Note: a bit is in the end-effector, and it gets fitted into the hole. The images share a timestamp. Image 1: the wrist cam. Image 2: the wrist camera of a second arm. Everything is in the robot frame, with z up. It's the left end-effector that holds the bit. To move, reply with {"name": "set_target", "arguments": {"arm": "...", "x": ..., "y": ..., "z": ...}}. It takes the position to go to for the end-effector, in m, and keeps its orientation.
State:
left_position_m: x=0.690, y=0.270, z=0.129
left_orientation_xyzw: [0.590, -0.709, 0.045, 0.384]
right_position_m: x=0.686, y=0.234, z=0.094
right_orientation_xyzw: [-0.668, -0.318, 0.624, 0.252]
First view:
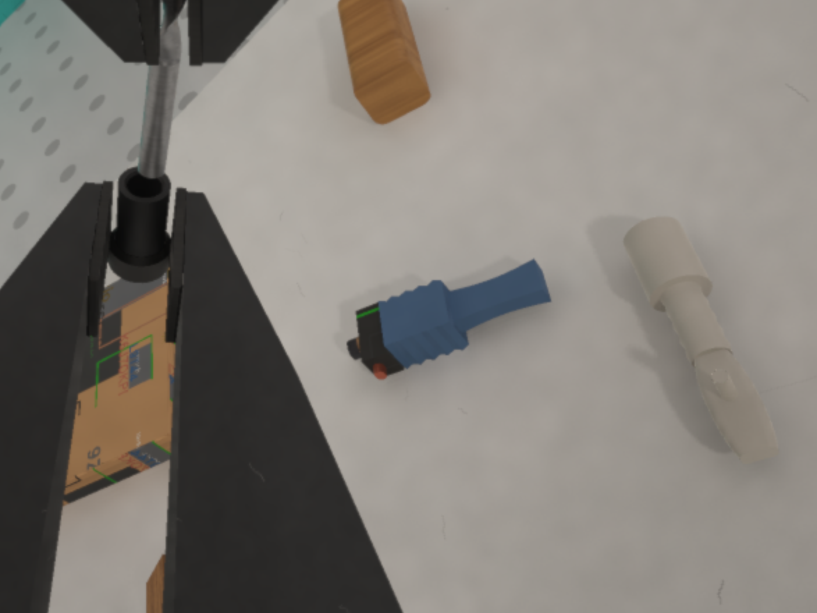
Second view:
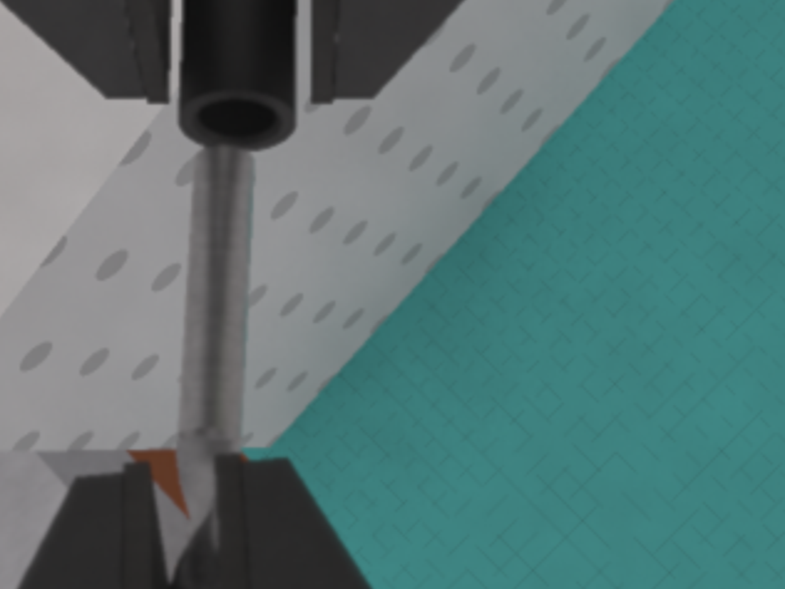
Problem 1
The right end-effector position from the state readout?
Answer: x=0.686, y=0.234, z=0.094

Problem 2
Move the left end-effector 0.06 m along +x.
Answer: {"name": "set_target", "arguments": {"arm": "left", "x": 0.750, "y": 0.270, "z": 0.129}}
